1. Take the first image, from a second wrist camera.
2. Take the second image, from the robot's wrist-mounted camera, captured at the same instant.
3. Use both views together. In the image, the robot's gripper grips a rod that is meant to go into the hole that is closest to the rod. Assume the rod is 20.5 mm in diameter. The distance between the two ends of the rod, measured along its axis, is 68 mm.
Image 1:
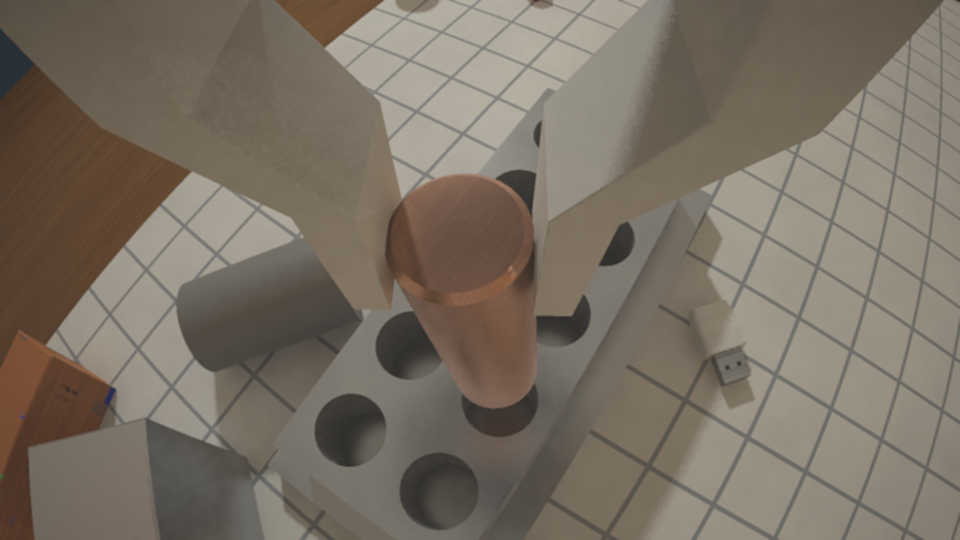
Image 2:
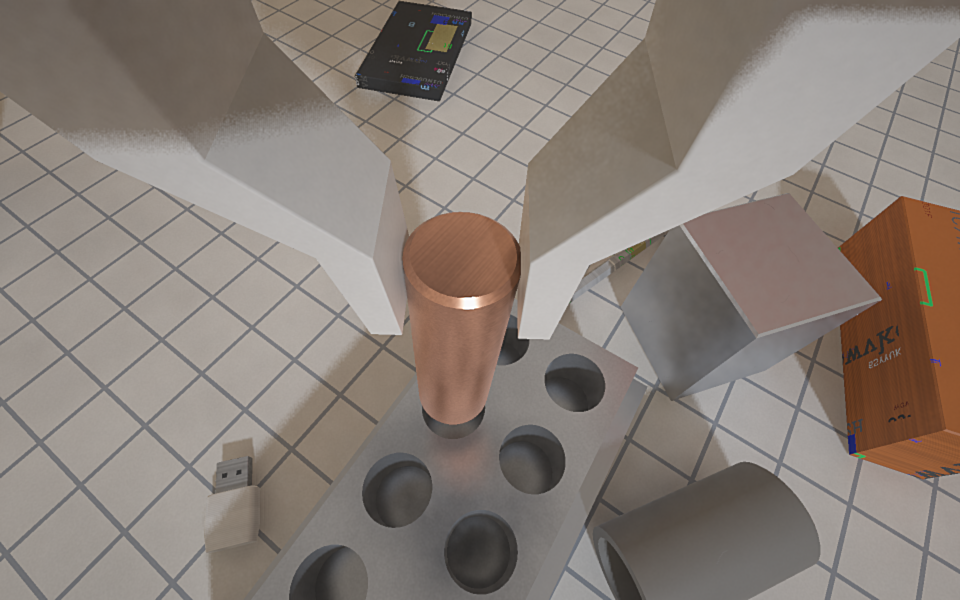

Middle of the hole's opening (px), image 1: [499, 399]
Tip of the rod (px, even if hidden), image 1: [495, 368]
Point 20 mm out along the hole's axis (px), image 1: [497, 380]
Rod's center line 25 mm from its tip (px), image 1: [486, 336]
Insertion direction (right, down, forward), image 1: [0.05, 0.46, 0.89]
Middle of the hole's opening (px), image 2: [453, 406]
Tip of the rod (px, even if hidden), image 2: [453, 391]
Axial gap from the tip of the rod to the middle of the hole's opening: 2.32 cm
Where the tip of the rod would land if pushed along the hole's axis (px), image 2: [454, 412]
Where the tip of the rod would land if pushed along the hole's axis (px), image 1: [498, 392]

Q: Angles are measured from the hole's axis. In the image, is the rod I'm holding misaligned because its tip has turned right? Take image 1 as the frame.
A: Yes

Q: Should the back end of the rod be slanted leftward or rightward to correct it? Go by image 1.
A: It should be slanted rightward.

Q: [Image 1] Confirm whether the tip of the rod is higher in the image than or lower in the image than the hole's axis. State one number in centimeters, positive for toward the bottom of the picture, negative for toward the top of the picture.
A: -0.22

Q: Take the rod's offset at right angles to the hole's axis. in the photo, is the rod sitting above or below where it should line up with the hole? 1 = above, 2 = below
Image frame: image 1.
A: 1

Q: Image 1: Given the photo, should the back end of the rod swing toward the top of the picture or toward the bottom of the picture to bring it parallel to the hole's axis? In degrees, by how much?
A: 1° up

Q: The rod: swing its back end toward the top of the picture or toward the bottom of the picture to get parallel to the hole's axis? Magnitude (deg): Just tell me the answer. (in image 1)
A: 1° up
